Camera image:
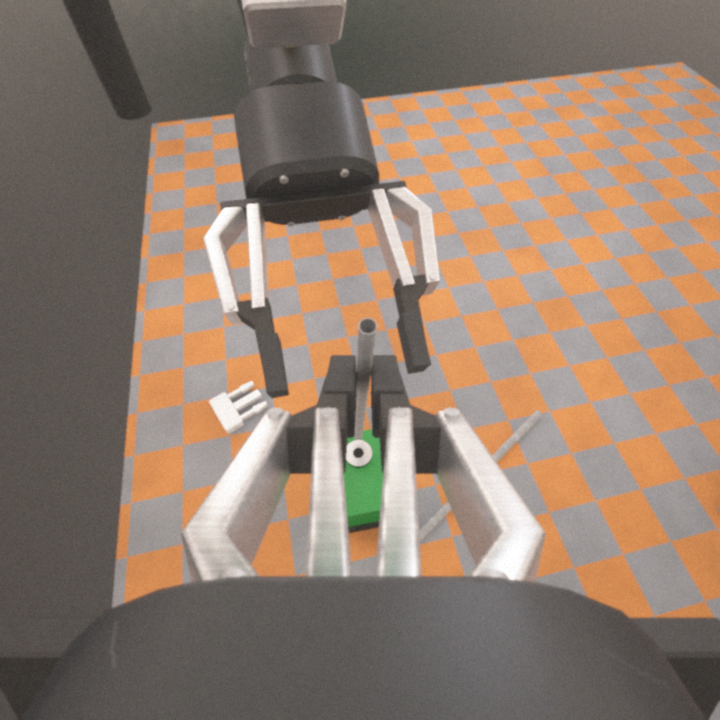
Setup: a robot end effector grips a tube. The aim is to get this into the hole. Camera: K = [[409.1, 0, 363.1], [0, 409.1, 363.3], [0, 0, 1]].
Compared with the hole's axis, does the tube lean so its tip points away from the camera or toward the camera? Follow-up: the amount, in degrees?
9° away
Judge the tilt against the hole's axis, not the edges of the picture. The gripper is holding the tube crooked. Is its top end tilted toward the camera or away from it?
toward
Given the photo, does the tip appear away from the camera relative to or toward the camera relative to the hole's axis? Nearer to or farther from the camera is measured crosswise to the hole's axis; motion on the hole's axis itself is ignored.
away
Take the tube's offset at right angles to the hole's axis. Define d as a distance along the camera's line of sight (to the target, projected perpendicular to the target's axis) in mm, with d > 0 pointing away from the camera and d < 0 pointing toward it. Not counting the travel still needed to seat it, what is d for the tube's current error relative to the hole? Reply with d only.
7
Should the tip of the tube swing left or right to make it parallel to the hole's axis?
right
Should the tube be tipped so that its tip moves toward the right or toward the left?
Its tip should move toward the right.
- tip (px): (358, 435)
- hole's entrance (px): (358, 452)
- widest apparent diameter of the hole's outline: 11 px
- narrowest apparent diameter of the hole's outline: 11 px
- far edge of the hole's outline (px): (358, 447)
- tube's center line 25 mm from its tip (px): (358, 425)
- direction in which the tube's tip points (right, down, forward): [-0.03, 0.39, 0.92]
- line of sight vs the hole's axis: 19°
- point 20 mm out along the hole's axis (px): (358, 441)
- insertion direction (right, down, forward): [0.00, 0.53, 0.85]
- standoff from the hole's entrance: 12 mm
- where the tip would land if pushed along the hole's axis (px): (358, 441)
